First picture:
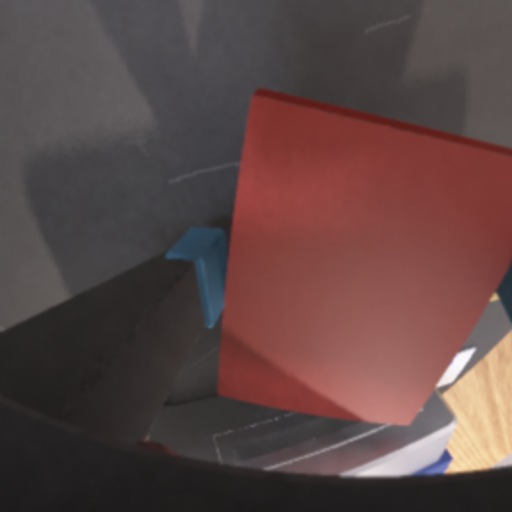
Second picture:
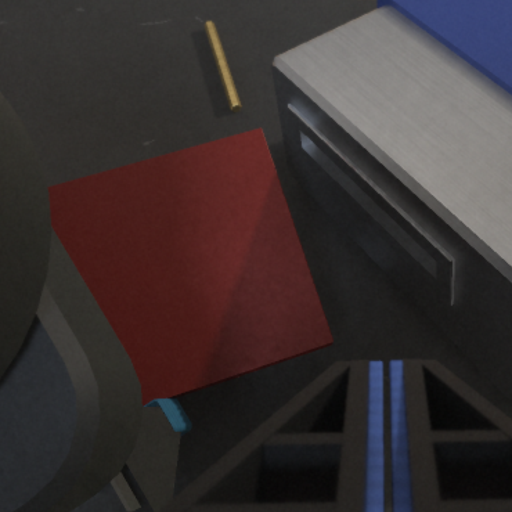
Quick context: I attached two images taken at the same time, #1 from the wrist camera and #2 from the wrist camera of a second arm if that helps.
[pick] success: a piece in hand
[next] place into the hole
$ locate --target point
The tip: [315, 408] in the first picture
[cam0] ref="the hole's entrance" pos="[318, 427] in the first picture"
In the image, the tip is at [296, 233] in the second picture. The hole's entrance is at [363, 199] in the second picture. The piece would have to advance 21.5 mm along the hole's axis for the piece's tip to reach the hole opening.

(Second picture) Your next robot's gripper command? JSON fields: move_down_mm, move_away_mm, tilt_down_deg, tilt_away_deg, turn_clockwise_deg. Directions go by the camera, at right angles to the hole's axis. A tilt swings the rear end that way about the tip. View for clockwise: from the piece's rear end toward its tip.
{"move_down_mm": 1.1, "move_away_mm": 1.6, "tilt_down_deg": 13, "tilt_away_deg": -10, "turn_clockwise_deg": -26}
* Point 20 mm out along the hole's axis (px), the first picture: [313, 405]
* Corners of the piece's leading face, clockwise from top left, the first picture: [221, 381], [407, 412], [408, 425], [217, 394]
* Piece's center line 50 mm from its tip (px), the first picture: [355, 302]
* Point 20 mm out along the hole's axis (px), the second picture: [301, 235]
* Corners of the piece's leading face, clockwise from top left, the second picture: [261, 127], [334, 341], [332, 344], [261, 135]
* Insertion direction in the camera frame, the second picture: [0.80, -0.46, 0.39]
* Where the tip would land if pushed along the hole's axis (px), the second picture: [363, 195]
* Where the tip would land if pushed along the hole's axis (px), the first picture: [320, 432]
